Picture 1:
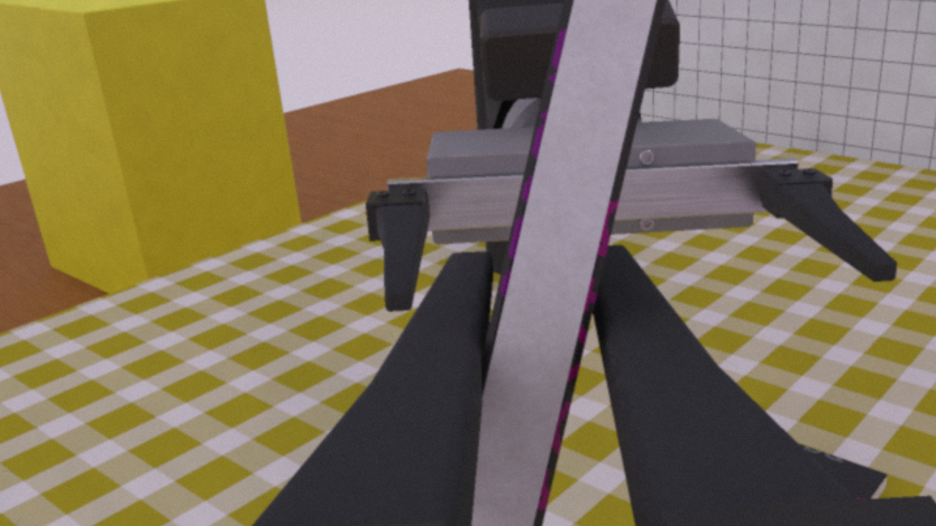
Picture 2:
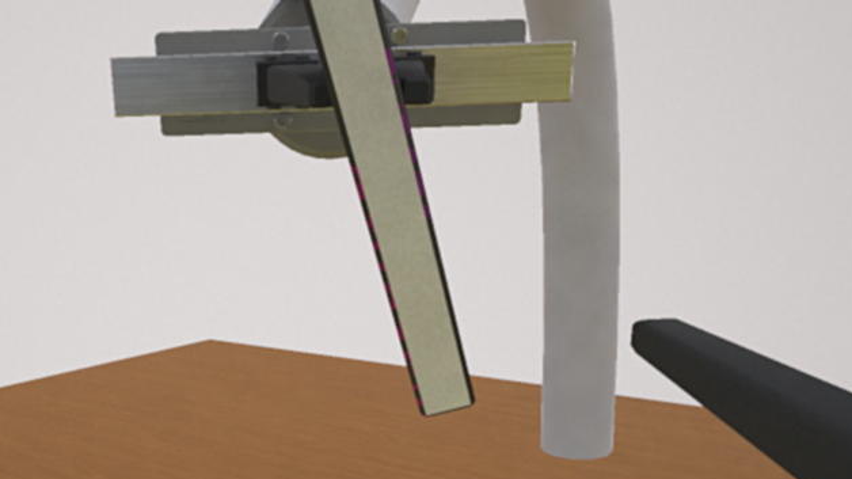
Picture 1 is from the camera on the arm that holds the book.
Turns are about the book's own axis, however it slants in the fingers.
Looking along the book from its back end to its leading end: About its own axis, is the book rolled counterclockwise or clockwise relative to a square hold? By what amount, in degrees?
15.8 degrees clockwise
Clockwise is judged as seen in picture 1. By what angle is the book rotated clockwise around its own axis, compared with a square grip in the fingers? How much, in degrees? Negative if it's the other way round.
15.8
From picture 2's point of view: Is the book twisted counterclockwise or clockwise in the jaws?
Counterclockwise
